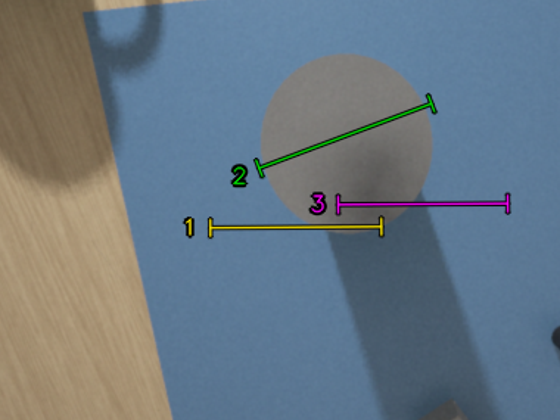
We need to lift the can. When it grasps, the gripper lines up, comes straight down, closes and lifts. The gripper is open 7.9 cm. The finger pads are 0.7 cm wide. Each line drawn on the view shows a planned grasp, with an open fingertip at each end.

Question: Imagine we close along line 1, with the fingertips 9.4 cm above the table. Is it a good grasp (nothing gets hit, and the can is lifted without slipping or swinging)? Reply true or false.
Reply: false
